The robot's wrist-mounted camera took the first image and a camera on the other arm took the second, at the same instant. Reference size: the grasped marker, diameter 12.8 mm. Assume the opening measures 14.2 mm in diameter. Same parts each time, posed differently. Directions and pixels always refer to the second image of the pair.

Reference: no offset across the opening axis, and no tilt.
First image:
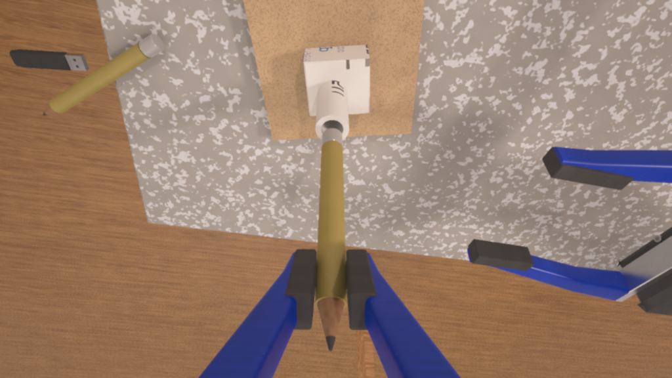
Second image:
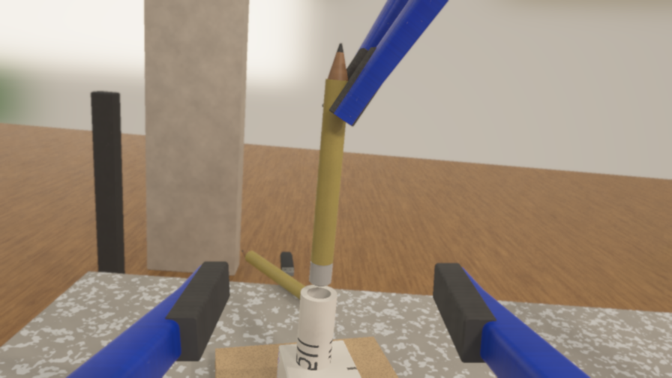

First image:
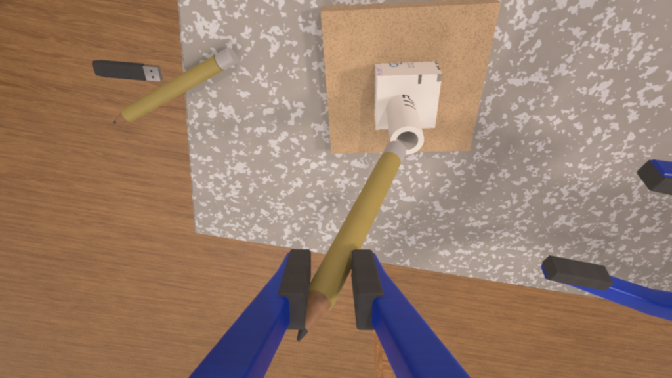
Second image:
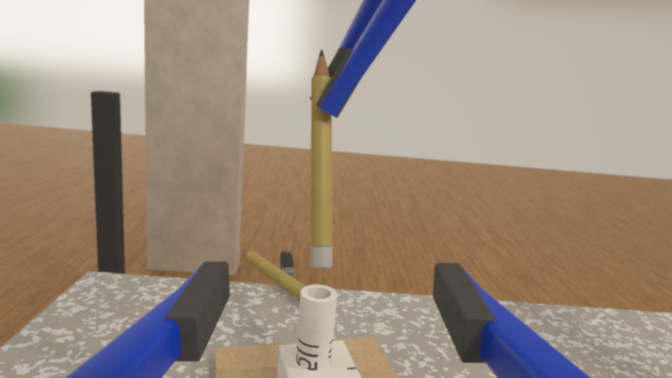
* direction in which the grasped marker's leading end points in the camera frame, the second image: [0.00, 1.00, -0.08]

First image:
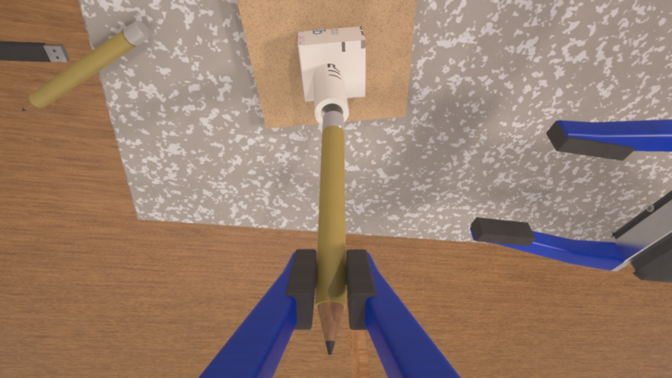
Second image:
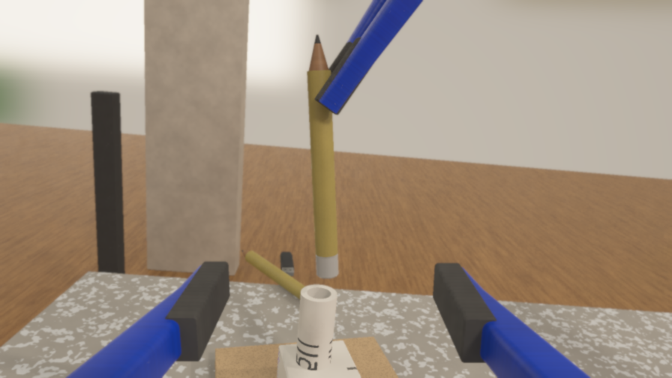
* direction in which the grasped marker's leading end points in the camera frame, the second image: [0.04, 0.98, 0.21]

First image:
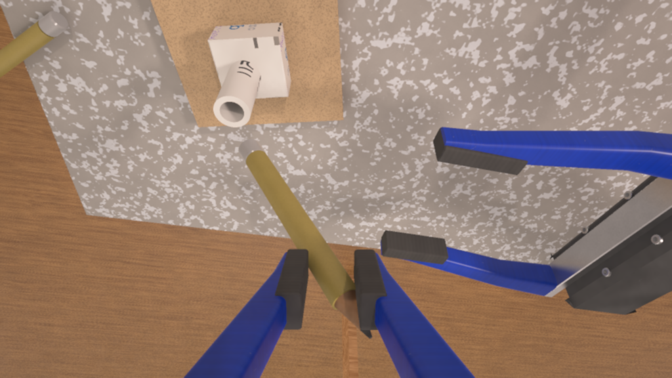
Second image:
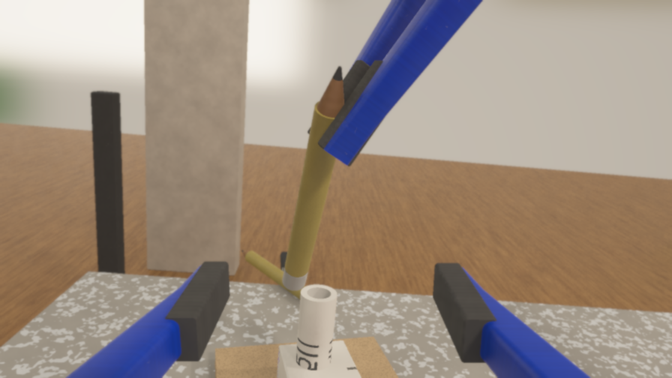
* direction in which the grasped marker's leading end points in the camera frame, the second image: [-0.19, 0.71, 0.68]

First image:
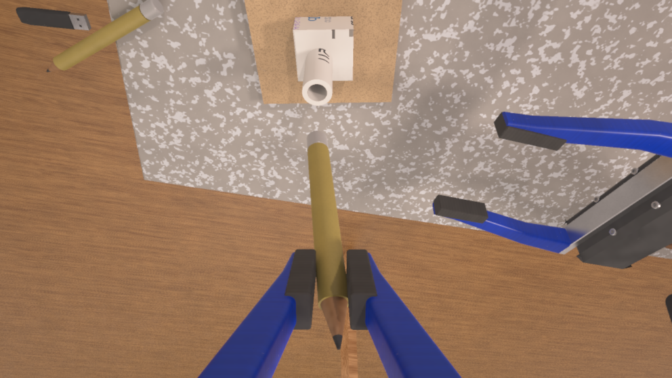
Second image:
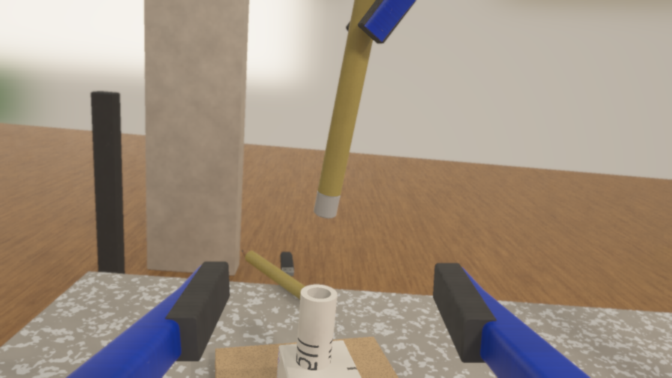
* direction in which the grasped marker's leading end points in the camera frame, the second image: [-0.19, 0.93, 0.32]

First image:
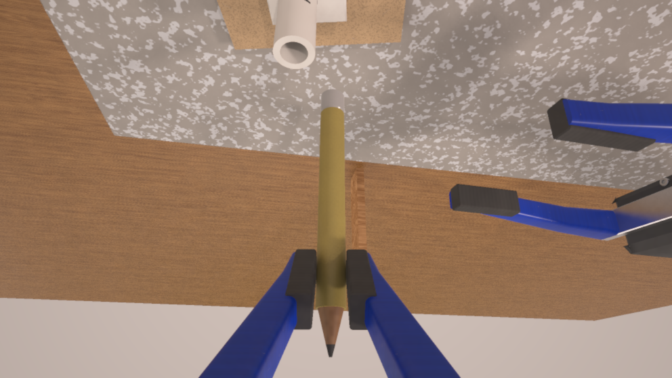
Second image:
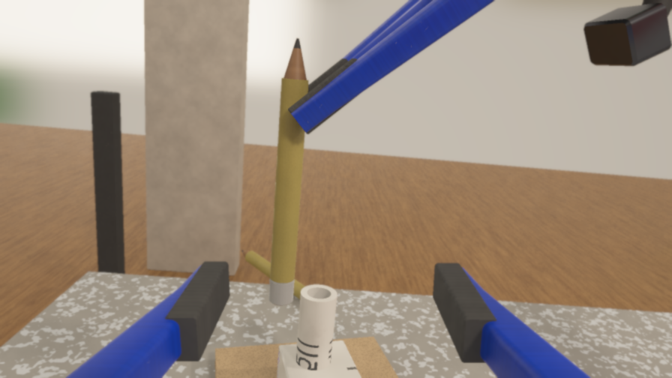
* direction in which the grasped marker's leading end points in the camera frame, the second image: [-0.09, 0.96, 0.25]
